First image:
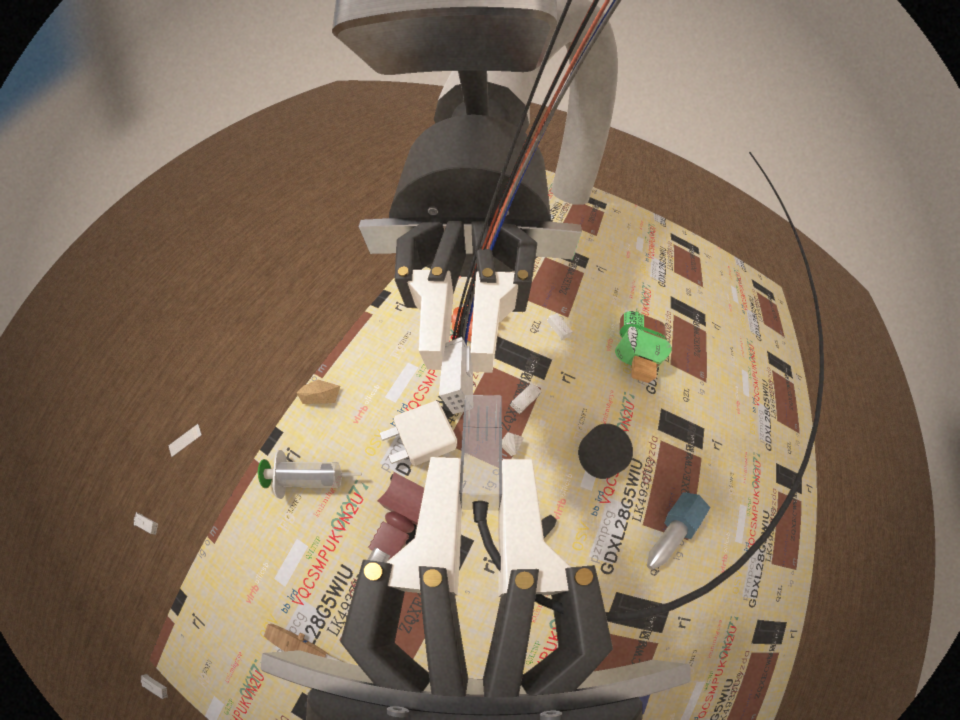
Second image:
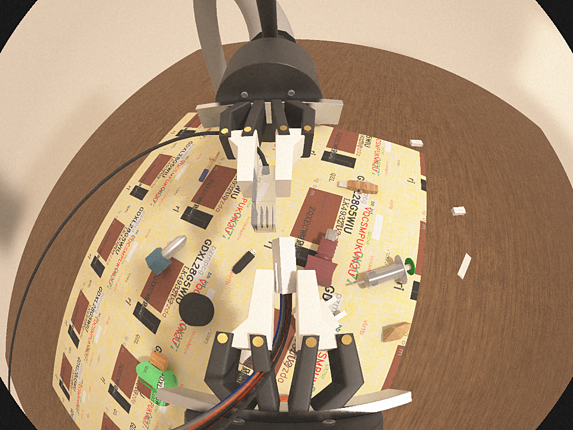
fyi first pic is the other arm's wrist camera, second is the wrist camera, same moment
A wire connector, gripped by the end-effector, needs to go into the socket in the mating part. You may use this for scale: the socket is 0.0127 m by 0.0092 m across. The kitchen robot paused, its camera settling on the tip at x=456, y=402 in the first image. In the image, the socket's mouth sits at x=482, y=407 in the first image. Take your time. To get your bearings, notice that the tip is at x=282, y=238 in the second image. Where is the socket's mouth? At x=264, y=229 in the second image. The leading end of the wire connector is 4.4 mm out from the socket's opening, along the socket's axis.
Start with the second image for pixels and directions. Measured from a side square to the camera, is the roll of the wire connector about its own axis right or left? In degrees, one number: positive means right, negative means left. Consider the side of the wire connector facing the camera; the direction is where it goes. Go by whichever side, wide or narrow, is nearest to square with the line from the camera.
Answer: 22
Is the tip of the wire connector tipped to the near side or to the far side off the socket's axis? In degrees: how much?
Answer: near side, 7 degrees
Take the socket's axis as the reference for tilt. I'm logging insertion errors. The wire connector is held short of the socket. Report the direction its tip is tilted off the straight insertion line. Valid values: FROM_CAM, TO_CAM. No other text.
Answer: TO_CAM
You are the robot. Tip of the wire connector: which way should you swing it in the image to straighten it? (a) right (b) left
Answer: a
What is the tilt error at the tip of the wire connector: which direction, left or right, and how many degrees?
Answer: Left, 3°
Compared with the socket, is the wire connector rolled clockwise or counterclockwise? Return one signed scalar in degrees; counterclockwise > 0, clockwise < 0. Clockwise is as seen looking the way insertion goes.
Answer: -22
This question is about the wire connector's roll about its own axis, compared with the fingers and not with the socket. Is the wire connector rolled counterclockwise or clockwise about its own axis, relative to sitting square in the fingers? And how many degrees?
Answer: clockwise, 23 degrees
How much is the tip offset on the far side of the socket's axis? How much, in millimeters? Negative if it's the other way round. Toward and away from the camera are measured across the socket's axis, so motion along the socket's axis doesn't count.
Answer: 3.0
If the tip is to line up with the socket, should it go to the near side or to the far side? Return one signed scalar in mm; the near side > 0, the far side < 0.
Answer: 3.0
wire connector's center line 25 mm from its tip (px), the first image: x=458, y=358
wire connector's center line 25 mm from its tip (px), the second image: x=285, y=284
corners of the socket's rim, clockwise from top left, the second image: x=254, y=225, x=272, y=225, x=273, y=232, x=257, y=232
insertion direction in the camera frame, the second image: [-0.02, -0.94, 0.35]
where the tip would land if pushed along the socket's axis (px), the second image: x=282, y=230
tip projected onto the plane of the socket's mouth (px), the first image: x=455, y=412
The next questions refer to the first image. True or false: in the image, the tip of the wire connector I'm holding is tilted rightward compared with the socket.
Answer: True
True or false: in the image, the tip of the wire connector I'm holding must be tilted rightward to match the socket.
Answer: False
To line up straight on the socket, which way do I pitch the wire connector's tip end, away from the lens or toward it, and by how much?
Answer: Away from the lens, 7°
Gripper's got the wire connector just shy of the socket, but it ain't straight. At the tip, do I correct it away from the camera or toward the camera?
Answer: Away
